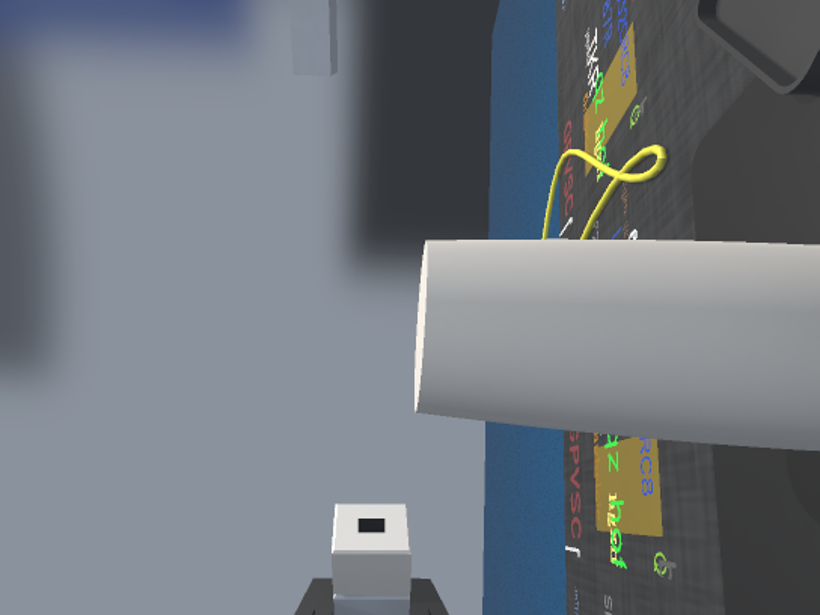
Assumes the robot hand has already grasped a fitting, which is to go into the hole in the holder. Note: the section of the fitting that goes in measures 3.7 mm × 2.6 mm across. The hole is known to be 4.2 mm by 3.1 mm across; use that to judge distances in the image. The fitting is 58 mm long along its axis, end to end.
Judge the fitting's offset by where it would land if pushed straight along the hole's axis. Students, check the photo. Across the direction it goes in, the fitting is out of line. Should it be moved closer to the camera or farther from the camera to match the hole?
Farther

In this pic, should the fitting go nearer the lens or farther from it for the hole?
Farther

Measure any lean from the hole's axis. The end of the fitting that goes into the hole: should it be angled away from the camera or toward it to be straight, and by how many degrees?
Toward the camera, 6°

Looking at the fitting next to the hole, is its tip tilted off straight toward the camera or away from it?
Its tip is tilted off away from the camera.

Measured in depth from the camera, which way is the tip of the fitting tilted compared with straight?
Away from the camera

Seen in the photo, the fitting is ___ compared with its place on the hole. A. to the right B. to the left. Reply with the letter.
B

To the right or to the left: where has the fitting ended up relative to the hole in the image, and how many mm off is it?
To the left, 5.5 mm

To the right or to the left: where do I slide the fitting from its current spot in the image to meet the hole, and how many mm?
To the right, 5.5 mm
